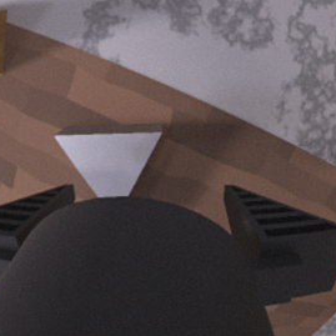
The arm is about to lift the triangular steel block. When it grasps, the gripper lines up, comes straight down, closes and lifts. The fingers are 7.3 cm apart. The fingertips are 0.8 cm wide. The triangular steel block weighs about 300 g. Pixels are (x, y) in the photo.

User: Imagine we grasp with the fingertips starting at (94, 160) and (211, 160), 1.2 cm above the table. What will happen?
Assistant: A finger hits the triangular steel block on the way in.
